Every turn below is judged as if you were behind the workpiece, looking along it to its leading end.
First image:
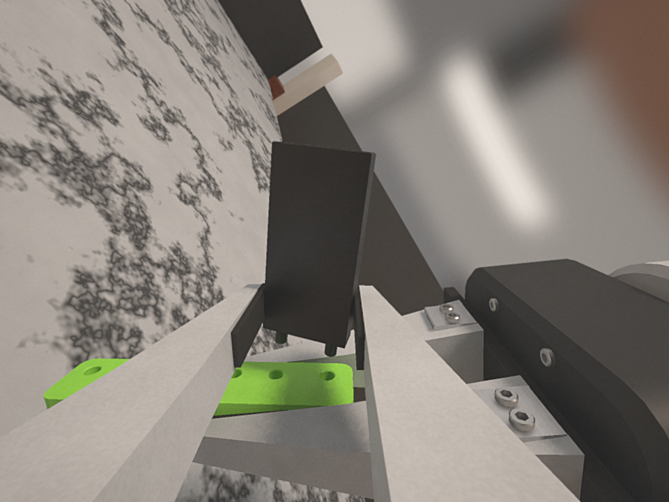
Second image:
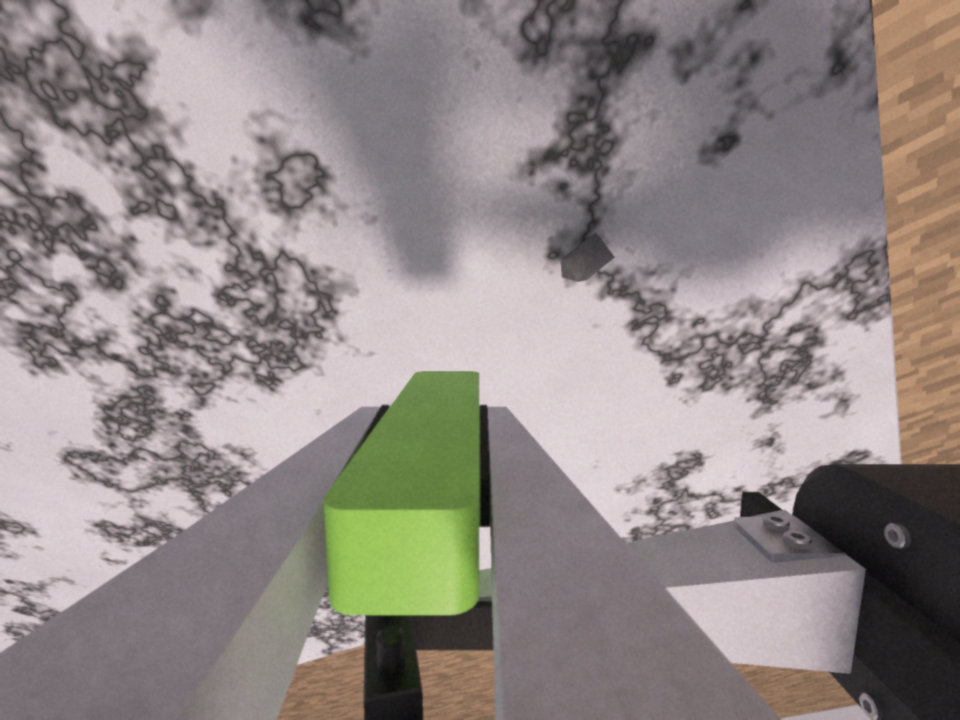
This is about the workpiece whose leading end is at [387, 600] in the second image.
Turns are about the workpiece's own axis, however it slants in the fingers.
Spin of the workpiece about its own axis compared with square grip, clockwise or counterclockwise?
Clockwise

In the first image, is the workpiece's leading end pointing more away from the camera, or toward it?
Away
